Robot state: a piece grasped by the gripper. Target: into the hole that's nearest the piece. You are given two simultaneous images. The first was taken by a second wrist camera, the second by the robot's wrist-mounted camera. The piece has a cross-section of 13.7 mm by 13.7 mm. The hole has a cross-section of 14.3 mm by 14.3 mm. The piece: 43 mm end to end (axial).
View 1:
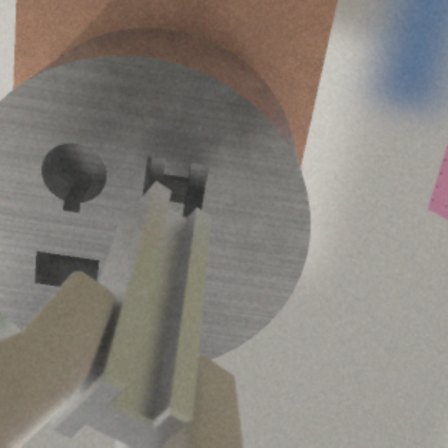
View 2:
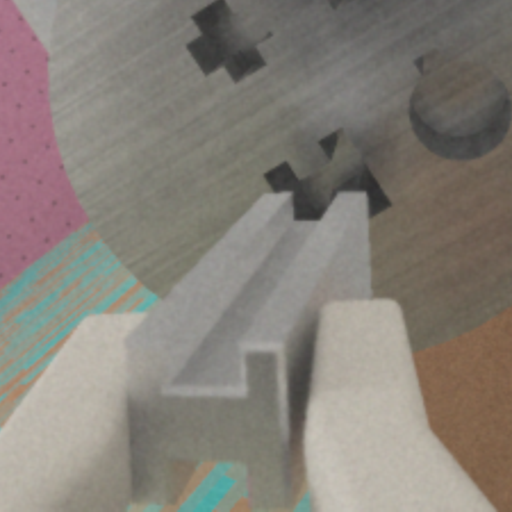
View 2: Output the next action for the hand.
Tilt the piece's back end 6.1° right and 4.5° away from the camera, pivoting on its tip. Twist it 29.1° counterclockwise, as seen from its back end. Shift the piece 1.0 mm left and 0.6 mm towards the camera. Then push it straight in.
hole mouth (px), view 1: [174, 188]
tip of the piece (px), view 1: [165, 219]
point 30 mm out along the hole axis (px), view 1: [154, 266]
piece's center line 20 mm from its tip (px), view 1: [148, 292]
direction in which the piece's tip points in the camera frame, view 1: [0.03, -0.43, 0.90]
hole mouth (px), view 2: [327, 190]
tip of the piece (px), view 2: [318, 242]
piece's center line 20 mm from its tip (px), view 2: [279, 306]
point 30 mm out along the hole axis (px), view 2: [295, 291]
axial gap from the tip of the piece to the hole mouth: 15.7 mm
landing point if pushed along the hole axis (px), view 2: [332, 195]
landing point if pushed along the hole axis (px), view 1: [174, 184]
